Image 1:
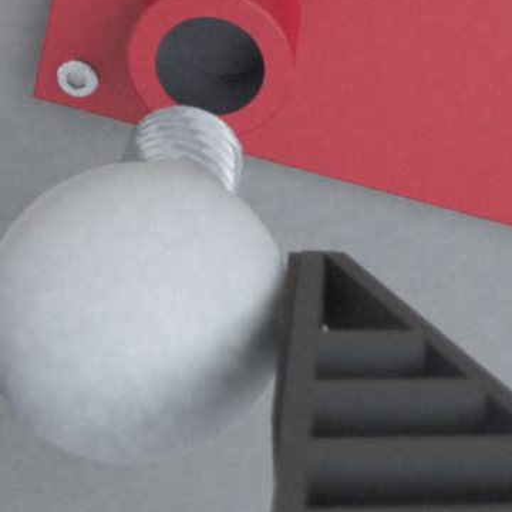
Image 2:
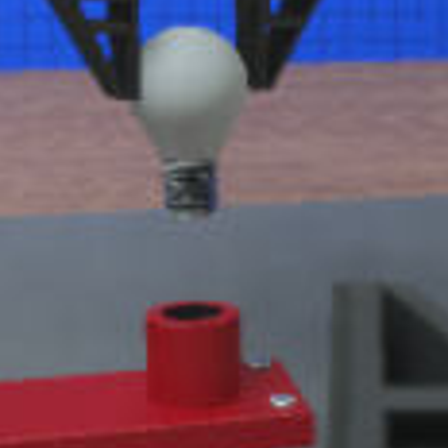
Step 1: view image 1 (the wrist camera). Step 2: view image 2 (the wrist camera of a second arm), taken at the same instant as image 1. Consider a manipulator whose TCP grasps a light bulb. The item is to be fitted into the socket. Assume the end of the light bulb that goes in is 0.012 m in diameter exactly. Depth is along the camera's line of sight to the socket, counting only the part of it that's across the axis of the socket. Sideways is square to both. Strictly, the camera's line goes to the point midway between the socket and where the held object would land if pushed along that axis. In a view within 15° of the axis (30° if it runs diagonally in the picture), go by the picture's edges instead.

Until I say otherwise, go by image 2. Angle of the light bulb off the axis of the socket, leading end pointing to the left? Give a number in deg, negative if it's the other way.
-0.2
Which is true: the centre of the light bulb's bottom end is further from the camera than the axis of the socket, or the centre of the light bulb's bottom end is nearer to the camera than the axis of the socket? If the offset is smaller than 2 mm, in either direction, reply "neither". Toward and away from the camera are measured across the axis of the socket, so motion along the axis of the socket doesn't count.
neither
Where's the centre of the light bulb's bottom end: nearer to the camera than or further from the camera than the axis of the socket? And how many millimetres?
0.2 mm further
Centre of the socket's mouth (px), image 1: (210, 67)
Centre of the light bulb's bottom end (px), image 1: (185, 154)
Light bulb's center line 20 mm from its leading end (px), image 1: (153, 264)
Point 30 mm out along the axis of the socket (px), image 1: (172, 196)
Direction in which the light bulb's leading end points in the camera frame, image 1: [-0.07, -0.50, 0.86]
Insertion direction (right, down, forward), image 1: [-0.07, -0.50, 0.86]
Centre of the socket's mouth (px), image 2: (193, 312)
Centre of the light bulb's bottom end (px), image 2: (190, 213)
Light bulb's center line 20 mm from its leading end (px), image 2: (188, 118)
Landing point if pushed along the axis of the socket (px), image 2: (192, 311)
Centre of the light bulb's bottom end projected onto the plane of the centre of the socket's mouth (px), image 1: (210, 68)
